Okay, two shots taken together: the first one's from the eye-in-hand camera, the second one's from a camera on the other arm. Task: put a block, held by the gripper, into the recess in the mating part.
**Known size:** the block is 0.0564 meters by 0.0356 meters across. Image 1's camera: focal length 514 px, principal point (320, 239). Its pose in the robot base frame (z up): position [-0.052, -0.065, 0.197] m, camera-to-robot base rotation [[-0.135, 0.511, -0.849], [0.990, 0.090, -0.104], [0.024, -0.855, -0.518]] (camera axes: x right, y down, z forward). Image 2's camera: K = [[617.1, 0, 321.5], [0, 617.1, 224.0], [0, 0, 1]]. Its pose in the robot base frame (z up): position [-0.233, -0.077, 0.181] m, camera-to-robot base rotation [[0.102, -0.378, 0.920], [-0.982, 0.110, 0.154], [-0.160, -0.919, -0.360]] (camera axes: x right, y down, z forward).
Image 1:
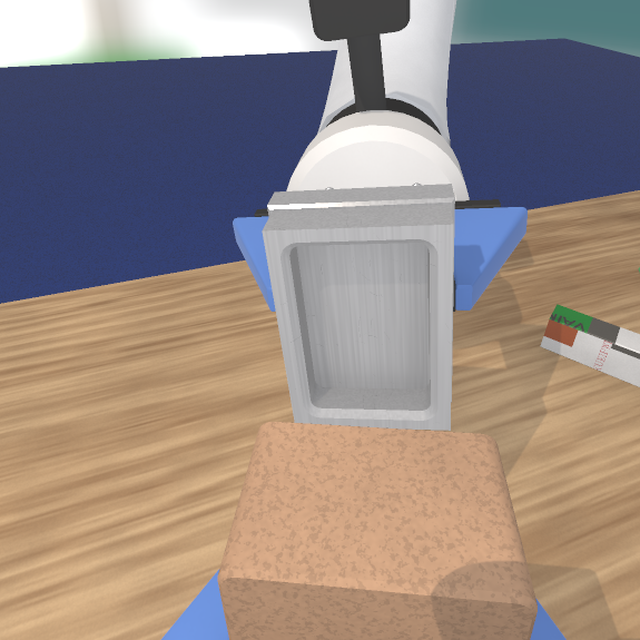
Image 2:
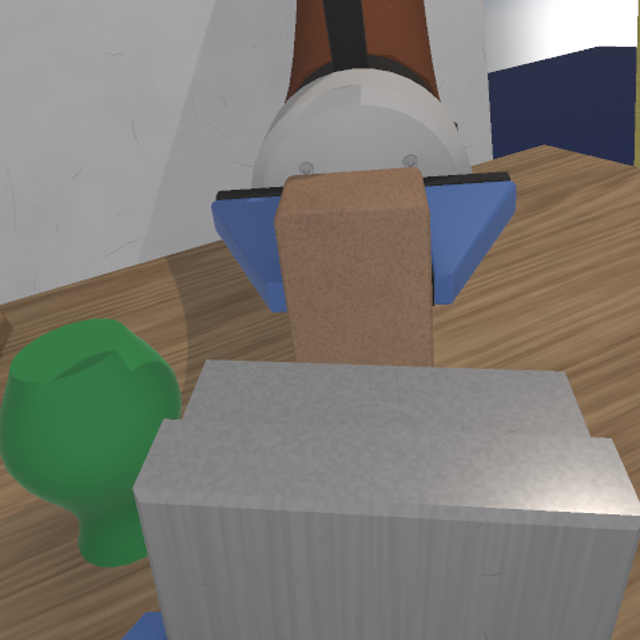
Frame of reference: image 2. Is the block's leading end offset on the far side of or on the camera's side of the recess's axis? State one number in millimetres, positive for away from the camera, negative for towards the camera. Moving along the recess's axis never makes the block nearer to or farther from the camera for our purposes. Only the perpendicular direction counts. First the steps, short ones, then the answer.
Image 2: leading end at (359, 312), recess at (378, 539)
Image 1: leading end at (372, 545), recess at (363, 338)
Let g be the gap along the axis, d the offset away from image 2's camera, and s the offset to the right in image 2
s ≈ -5.4 mm
In image 2 it looks 49.0 mm out along the axis: 0.8 g - 0.61 d - 0.02 s = 49.0
In image 1 it looks 34.6 mm out along the axis: 0.62 g + 0.77 d + 0.13 s = 34.6
Solving: g = 59.5 mm, d = -2.1 mm
Final answer: -2.1

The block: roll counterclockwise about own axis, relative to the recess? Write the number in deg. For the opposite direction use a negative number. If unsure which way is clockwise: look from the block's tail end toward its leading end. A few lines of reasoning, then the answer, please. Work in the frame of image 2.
Across its leading end, its midline runs from (290, 316) to (429, 309)
Matched to the recess, that would run from (289, 312) to (429, 313)
So it's rolled about 4° clockwise
Final answer: -4

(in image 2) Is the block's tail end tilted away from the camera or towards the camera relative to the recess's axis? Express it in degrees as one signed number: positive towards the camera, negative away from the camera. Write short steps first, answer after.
Leading end at (359, 312)
20 mm back along its center line: (359, 270)
If it were straight, that would be at (361, 271)
The difference has a component of 1.1 px towards the camera
At about 3.17 px/mm, that's 1.1 / 3.17 = 0.3 mm
Its tail end leans asin(0.3 / 20) = 1° that way, so its leading end points away from the camera
Final answer: 1

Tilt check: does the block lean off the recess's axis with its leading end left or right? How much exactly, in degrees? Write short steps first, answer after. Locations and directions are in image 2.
Leading end at (359, 312)
20 mm back along its center line: (359, 270)
If it were straight, that would be at (361, 271)
The difference has a component of 2.1 px left
At about 3.67 px/mm, that's 2.1 / 3.67 = 0.6 mm
Its tail end leans asin(0.6 / 20) = 2° that way, so its leading end points right
Final answer: 2° right
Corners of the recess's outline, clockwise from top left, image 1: (286, 249), (429, 246), (431, 416), (310, 412)
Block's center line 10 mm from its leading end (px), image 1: (371, 607)
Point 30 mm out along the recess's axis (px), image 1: (355, 421)
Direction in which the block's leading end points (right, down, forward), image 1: [0.11, -0.44, 0.89]
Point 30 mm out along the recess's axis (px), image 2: (379, 406)
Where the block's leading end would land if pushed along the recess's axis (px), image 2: (344, 527)
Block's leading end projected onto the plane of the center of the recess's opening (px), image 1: (382, 331)

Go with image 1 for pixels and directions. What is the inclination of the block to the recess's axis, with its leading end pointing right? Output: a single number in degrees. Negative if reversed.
-1
